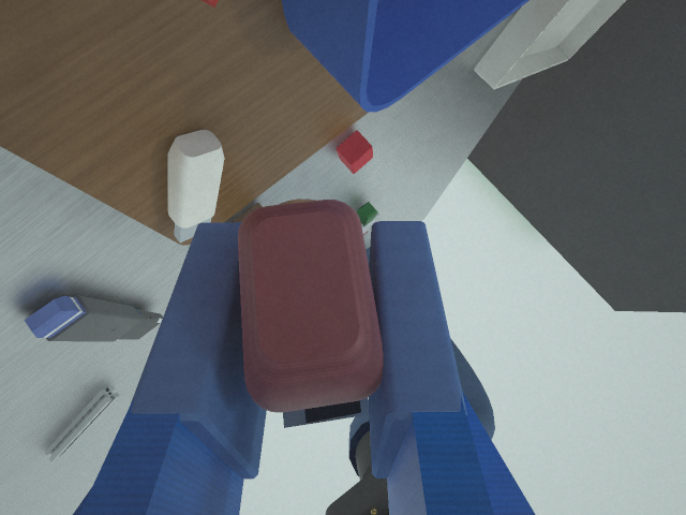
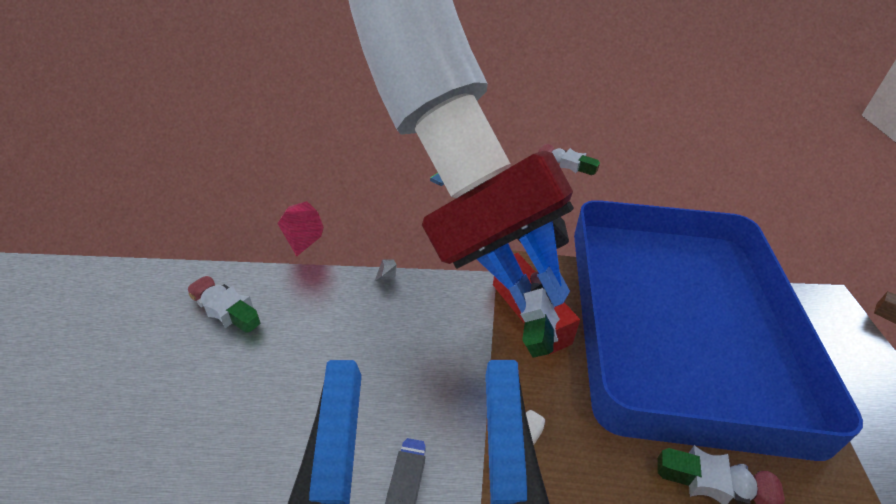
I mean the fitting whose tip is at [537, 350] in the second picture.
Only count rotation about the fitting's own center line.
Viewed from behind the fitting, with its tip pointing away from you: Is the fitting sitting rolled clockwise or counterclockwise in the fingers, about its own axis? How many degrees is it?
Counterclockwise, 8°

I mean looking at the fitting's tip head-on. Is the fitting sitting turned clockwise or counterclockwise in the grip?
Clockwise

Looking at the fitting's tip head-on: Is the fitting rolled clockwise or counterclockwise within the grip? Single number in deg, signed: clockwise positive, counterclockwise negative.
8
